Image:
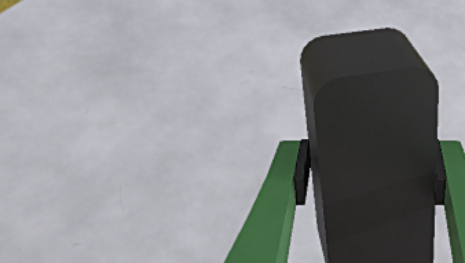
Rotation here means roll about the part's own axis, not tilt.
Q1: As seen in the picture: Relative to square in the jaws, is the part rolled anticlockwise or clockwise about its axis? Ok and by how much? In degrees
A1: 2 degrees anticlockwise

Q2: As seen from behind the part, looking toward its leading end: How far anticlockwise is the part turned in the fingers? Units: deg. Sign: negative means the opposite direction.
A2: 2

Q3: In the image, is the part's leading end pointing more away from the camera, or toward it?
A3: away

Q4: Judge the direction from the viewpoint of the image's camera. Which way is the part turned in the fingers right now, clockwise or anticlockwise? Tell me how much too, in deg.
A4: 2 degrees anticlockwise
